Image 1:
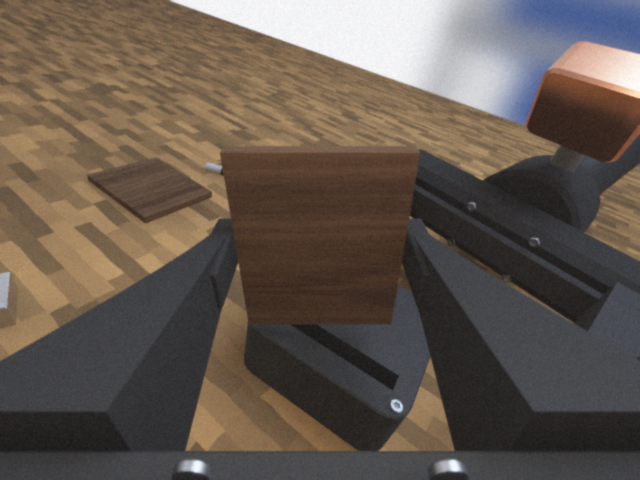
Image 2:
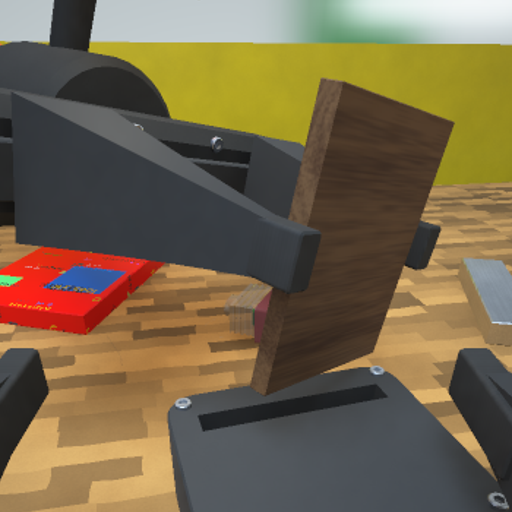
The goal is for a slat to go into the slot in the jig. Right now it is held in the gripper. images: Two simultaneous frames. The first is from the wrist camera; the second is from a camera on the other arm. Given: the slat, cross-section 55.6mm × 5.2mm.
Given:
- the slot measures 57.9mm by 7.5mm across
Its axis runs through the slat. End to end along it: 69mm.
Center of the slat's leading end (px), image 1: x=319, y=319
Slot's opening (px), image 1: x=332, y=342
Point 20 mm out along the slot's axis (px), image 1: x=344, y=311
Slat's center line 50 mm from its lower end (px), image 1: x=319, y=207
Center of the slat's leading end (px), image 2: x=319, y=367
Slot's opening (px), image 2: x=295, y=406
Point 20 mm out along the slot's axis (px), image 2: x=299, y=348
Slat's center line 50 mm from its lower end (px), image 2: x=372, y=189
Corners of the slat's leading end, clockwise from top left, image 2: x=249, y=387, x=359, y=346, x=372, y=352, x=264, y=396
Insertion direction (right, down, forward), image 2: [0.00, 0.83, 0.56]
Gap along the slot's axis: 10.9 mm
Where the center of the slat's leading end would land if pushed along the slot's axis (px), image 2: x=316, y=398
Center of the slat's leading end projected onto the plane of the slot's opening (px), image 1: x=314, y=336

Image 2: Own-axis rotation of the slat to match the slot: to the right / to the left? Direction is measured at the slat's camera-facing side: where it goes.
Left

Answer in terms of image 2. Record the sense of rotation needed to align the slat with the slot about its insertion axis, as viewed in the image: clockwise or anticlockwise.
clockwise

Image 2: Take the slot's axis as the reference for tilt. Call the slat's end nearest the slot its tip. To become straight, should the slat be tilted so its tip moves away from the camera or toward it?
It should be tilted so its tip moves away from the camera.

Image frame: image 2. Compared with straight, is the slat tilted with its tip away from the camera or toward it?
It's tilted with its tip toward the camera.

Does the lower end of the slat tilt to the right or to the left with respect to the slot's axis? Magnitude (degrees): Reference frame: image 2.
Left, 10°

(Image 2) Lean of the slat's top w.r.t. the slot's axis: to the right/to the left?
Right

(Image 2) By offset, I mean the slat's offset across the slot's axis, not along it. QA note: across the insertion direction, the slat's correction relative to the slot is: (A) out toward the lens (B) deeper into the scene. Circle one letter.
A

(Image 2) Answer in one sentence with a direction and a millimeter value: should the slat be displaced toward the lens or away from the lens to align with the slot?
It should be displaced 5.0 mm toward the lens.

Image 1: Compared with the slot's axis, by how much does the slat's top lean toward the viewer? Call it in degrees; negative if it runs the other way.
-1
